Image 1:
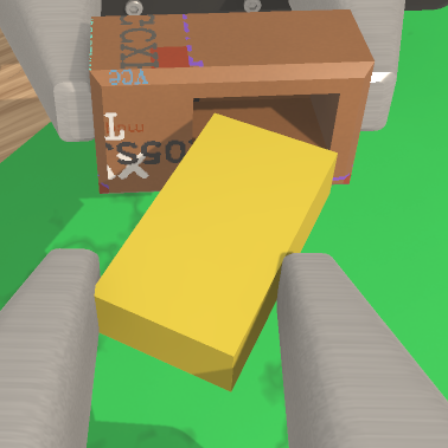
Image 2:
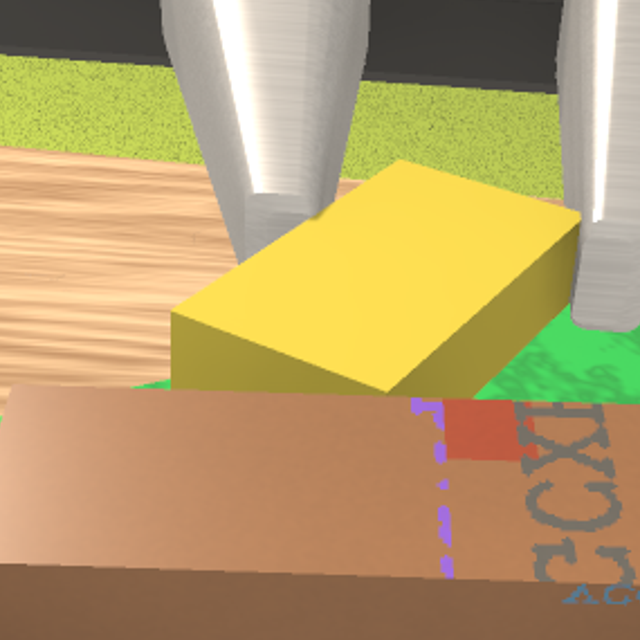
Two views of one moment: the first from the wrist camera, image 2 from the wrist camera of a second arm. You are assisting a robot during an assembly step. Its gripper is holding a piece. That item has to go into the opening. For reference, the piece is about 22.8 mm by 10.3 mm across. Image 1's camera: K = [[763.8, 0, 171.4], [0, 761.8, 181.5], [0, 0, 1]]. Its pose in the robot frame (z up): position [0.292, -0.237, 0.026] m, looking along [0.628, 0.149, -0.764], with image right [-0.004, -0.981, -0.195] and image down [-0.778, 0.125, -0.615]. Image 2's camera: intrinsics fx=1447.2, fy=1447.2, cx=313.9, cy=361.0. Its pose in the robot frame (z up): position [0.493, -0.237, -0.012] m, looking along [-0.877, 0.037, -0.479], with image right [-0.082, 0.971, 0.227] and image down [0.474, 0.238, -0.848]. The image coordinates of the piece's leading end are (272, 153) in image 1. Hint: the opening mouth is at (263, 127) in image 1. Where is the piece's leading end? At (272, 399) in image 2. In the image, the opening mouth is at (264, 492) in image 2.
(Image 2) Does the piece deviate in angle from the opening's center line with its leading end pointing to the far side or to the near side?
near side
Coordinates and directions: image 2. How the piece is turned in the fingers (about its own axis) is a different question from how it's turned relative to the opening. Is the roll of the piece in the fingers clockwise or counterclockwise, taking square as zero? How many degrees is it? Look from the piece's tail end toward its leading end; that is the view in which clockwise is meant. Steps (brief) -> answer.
Across its leading end, its midline runs from (170, 358) to (382, 442)
Square in the fingers, that would run from (170, 360) to (383, 440)
So it's rolled about 1° counterclockwise
So: counterclockwise, 1°
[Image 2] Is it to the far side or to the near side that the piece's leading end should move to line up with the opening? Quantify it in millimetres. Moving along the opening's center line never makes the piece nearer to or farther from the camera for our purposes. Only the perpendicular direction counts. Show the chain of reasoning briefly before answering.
Image 2: leading end at (272, 399), opening at (264, 492)
Image 1: leading end at (272, 153), opening at (263, 127)
Let g be the gap along the axis, d the offset away from image 2's camera, and s the offset to the right in image 2
s ≈ 0.0 mm
In image 2 it looks 8.3 mm out along the axis: 0.69 g - 0.73 d = 8.3
In image 1 it looks 4.8 mm out along the axis: 0.63 g + 0.76 d - 0.16 s = 4.8
Solving: g = 10.0 mm, d = -1.9 mm
So: far side, 1.9 mm
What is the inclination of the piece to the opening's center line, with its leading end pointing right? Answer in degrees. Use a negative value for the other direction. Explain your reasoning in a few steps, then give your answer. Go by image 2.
Leading end at (272, 399)
30 mm back along its center line: (431, 271)
If it were straight, that would be at (287, 218)
The difference has a component of 146.5 px right
At about 9.5 px/mm, that's 146.5 / 9.5 = 15.4 mm
Its tail end leans asin(15.4 / 30) = 31° that way, so its leading end points left
So: -31
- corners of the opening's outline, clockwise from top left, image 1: (193, 98), (340, 93), (329, 154), (191, 159)
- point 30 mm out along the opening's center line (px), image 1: (291, 241)
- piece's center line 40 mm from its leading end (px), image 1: (169, 328)
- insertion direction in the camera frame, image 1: [-0.06, -0.66, 0.75]
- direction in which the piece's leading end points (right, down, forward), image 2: [-0.53, 0.42, -0.73]
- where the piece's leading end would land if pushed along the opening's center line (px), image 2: (266, 475)
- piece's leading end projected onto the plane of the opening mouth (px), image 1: (263, 119)
